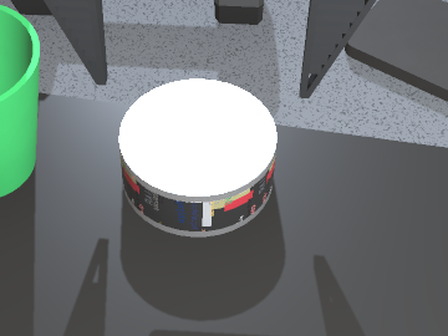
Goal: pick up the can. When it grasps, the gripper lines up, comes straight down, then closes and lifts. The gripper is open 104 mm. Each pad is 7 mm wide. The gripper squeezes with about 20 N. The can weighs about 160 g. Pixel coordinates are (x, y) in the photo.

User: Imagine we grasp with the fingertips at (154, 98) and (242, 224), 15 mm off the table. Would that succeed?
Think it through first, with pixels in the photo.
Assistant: Way in: clear.
The fingers overlap it by 20 mm from their tips.
Width at the pads: 84 mm
Once gripped, the pads press on it head-on.
Weight: about 160 g
Center of mass: (197, 156), 1 mm horizontally from the middle of where it's gripped
The pads can hold that.
Answer: Yes.
